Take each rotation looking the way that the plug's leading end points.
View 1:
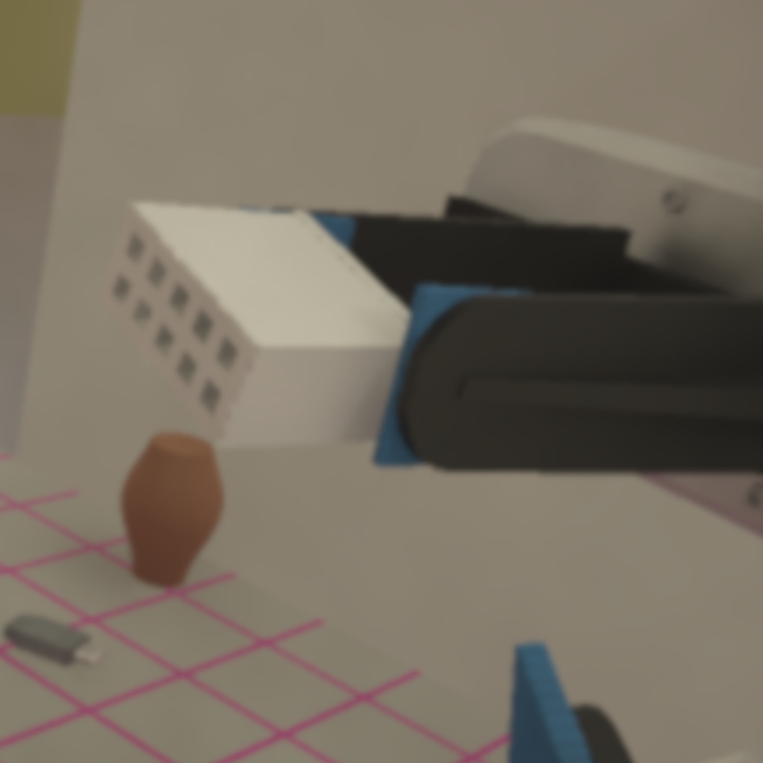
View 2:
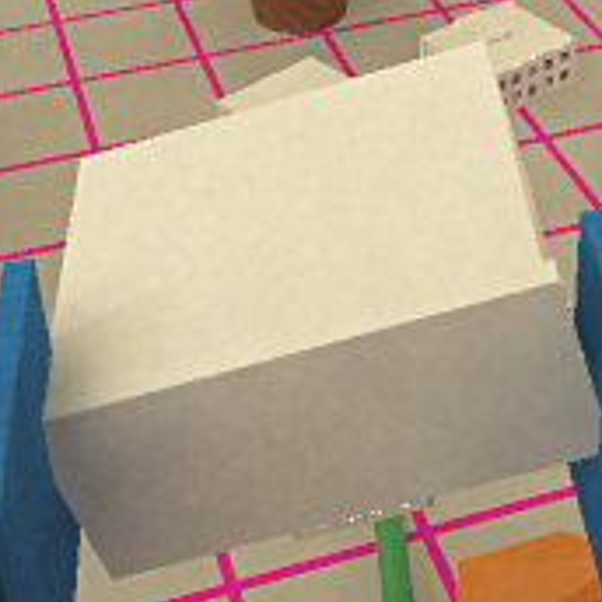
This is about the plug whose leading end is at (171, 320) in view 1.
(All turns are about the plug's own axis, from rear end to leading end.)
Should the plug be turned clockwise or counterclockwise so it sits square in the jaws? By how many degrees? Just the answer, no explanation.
Clockwise, 15°
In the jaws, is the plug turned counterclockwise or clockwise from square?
Counterclockwise
